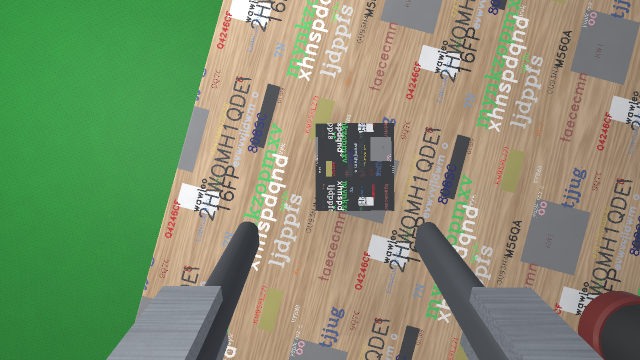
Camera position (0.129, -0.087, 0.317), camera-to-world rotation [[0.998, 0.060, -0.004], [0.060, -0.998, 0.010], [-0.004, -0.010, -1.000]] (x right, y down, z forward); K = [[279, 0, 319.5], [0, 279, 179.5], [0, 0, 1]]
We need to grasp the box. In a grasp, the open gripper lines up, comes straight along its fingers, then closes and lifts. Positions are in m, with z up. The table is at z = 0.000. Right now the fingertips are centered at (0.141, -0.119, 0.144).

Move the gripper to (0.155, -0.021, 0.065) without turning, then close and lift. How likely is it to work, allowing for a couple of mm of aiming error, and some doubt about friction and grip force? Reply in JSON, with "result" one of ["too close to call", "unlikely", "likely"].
{"result": "unlikely"}

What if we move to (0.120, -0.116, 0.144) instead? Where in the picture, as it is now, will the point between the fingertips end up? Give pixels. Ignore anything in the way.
(303, 229)

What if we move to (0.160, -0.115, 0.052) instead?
(351, 214)
